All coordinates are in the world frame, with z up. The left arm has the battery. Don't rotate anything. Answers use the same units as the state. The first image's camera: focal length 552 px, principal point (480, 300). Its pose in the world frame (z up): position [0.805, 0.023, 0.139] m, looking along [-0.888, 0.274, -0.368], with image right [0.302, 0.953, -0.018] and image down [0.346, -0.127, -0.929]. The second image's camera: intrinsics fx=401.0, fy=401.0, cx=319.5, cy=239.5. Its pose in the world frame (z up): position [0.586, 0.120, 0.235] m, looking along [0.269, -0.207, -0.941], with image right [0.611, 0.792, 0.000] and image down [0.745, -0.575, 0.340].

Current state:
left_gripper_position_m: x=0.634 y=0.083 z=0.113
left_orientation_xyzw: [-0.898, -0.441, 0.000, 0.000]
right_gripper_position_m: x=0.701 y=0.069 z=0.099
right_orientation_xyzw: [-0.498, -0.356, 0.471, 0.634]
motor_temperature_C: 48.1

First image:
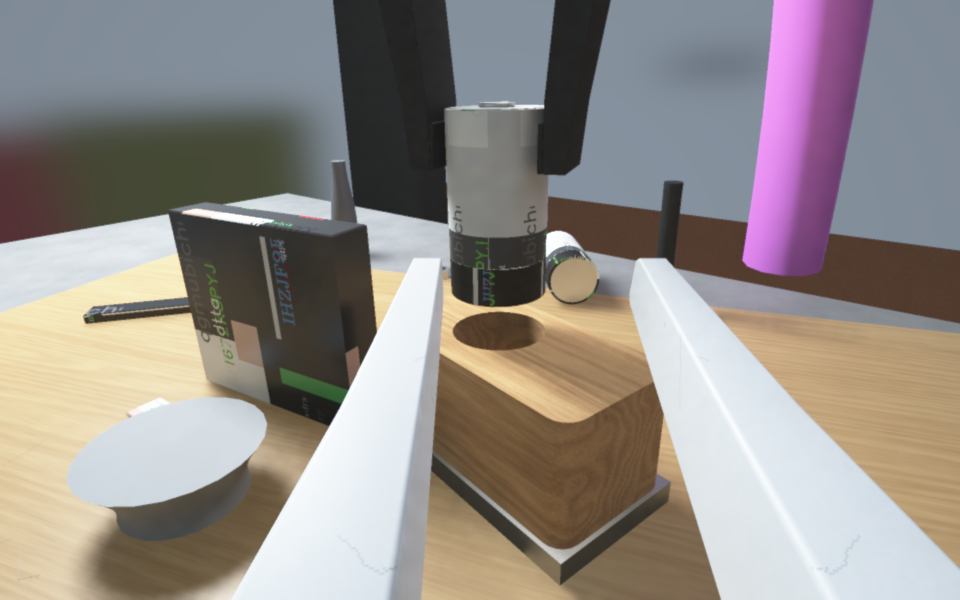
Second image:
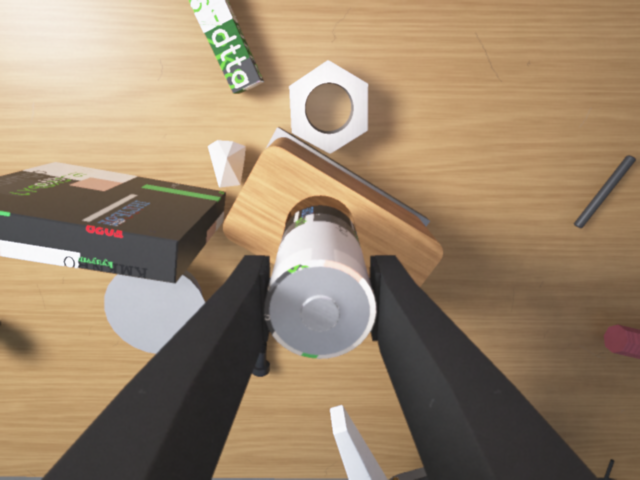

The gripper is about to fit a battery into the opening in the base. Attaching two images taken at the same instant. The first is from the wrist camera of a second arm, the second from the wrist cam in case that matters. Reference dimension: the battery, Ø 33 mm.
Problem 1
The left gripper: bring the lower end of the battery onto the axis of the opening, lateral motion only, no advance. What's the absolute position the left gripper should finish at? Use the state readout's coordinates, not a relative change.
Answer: x=0.634 y=0.083 z=0.113
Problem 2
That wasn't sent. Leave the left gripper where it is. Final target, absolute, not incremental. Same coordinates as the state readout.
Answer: x=0.634 y=0.083 z=0.113
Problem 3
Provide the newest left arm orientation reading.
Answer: [-0.898, -0.441, 0.000, 0.000]
